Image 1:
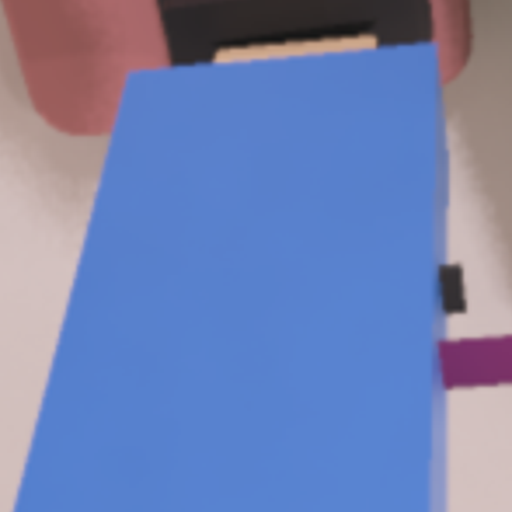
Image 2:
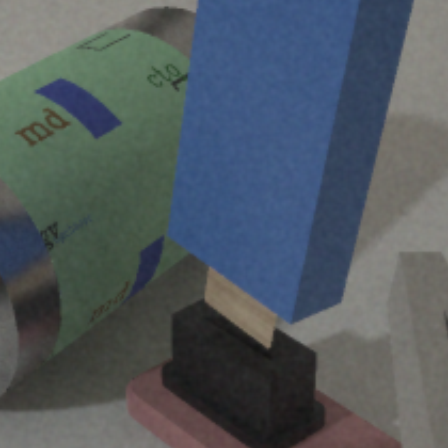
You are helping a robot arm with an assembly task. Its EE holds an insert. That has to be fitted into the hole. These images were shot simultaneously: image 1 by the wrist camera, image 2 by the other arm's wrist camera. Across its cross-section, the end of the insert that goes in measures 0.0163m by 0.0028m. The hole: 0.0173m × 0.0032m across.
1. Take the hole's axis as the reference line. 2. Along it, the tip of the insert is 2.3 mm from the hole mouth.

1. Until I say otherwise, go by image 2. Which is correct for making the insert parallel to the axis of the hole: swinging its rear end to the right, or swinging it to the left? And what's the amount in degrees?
left, 7.8°
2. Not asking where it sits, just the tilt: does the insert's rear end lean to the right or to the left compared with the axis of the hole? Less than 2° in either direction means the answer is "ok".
right
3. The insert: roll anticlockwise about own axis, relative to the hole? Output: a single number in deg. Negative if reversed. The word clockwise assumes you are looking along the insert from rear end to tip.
0.0
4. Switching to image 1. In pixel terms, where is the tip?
(298, 55)
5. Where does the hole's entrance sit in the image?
(296, 46)
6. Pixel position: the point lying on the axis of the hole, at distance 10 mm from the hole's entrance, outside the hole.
(297, 86)
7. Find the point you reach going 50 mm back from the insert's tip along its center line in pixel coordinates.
(259, 367)
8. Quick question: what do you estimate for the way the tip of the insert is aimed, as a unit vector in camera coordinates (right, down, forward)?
[0.00, -0.74, 0.67]
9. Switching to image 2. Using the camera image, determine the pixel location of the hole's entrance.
(242, 334)
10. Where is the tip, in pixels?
(242, 322)
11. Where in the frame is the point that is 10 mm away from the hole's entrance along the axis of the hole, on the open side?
(243, 284)
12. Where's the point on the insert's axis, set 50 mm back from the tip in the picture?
(293, 39)
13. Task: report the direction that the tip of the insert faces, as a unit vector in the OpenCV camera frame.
[-0.12, 0.81, 0.57]
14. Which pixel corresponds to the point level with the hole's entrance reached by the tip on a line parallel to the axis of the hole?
(241, 333)
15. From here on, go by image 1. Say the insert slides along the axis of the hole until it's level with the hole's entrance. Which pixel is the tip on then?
(298, 46)
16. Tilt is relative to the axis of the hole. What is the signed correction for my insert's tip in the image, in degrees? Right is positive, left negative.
-4.7°
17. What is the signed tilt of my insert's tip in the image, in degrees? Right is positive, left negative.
4.7°
